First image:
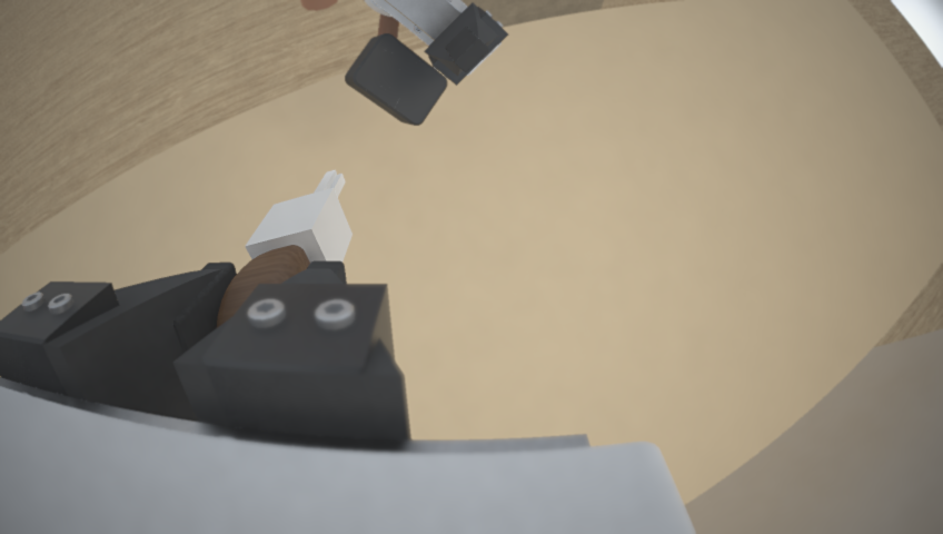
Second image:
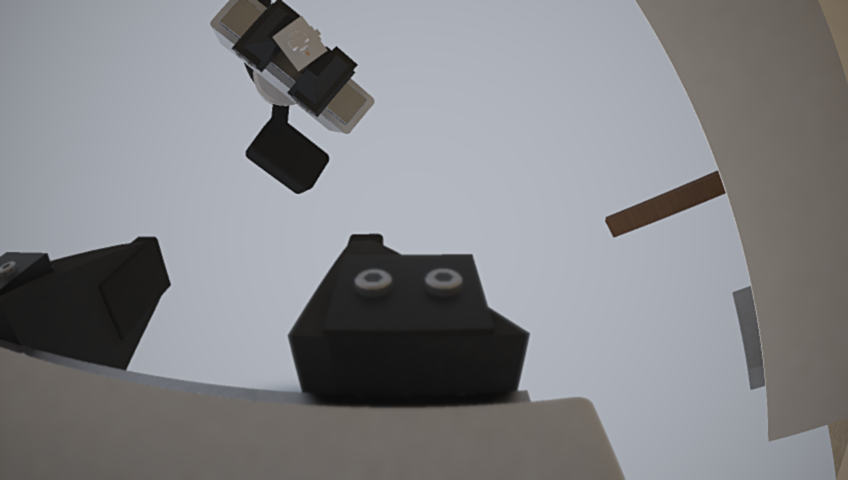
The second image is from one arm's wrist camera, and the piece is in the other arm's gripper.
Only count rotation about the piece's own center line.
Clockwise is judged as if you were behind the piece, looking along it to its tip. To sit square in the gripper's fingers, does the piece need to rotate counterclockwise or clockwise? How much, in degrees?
13 deg clockwise
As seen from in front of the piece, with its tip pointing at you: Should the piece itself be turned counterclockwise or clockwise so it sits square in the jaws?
Counterclockwise
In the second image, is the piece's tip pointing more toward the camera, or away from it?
Toward
